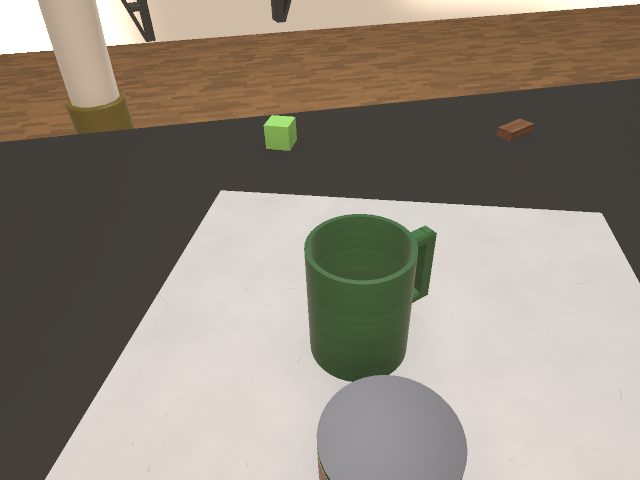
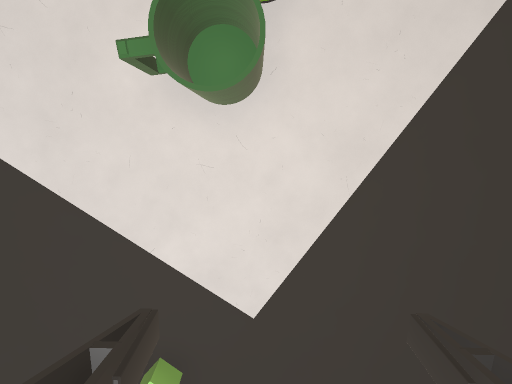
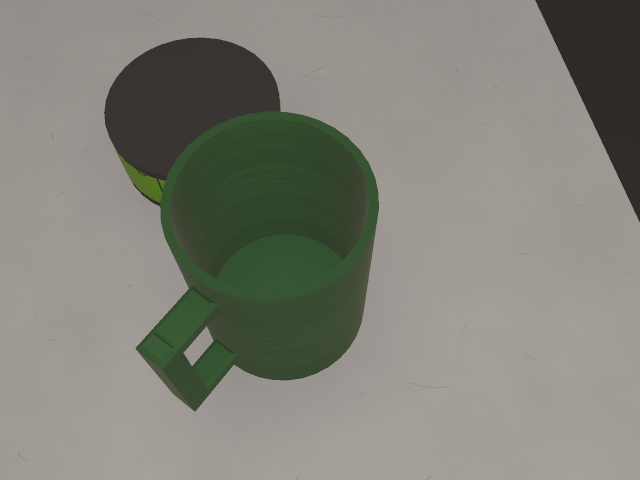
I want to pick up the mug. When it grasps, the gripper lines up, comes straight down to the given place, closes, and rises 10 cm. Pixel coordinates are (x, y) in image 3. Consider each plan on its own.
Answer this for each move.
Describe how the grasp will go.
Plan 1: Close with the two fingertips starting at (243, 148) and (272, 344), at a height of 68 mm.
It's held firmly, and lifts cleanly.
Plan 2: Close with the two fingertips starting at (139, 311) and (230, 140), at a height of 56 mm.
It slips out as the fingers close.
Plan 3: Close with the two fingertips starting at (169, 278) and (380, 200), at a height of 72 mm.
It's held firmly, and lifts cleanly.
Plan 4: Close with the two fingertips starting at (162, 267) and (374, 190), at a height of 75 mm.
It's held firmly, and lifts cleanly.
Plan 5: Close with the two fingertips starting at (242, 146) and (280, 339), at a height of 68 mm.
It's held firmly, and lifts cleanly.
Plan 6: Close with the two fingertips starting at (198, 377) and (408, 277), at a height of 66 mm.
A finger hits the mug on the way in.
